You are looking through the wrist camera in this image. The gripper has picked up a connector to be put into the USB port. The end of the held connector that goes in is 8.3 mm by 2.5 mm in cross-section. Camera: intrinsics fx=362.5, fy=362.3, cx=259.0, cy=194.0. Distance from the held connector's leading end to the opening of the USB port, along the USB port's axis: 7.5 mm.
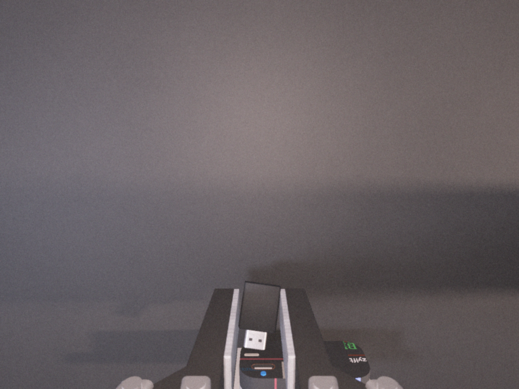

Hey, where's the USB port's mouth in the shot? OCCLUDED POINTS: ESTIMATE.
(263, 366)

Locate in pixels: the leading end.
(254, 348)

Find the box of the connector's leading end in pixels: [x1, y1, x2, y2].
[243, 346, 264, 350]

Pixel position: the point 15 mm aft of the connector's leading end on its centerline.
(259, 307)

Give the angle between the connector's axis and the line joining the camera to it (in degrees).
75

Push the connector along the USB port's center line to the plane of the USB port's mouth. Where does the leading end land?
(254, 365)

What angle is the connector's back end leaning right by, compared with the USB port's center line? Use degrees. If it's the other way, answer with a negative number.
8

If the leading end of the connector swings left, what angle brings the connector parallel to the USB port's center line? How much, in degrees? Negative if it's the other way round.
-8

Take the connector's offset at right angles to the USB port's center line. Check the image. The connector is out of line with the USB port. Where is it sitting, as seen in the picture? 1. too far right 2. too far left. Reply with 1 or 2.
2

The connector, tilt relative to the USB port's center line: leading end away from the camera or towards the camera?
towards

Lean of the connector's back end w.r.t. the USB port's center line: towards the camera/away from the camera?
away

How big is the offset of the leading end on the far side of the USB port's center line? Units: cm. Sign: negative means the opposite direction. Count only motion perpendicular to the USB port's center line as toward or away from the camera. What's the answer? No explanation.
0.04

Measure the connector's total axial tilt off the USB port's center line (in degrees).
20
